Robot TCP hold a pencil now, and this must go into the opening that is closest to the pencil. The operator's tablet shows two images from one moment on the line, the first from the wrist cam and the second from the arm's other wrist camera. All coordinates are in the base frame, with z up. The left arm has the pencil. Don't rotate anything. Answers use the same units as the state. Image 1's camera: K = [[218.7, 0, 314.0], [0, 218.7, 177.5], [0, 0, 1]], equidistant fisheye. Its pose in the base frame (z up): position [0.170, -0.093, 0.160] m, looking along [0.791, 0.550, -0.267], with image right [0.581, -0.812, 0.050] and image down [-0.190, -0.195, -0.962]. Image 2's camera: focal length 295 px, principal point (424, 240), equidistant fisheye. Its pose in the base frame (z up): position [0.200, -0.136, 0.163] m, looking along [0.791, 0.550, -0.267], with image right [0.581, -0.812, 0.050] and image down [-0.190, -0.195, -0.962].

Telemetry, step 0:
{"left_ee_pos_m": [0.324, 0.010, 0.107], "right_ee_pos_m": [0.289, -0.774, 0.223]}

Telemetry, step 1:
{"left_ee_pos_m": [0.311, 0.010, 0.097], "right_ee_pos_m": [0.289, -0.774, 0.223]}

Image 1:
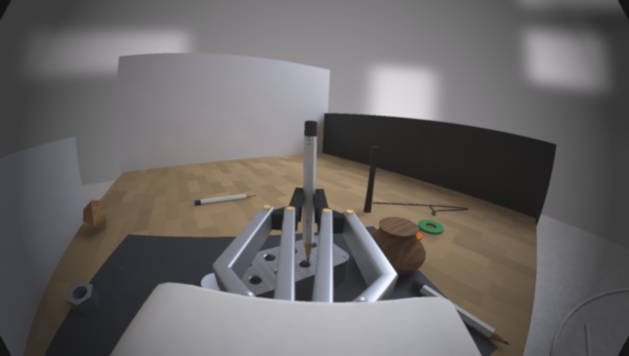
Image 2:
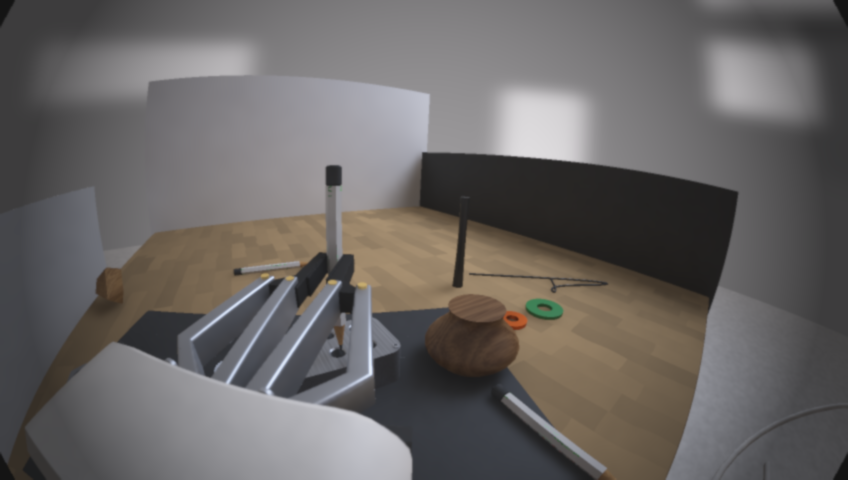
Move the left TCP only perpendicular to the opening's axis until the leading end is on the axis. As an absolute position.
[0.310, 0.013, 0.097]

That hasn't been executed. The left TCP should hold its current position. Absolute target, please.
[0.311, 0.010, 0.097]
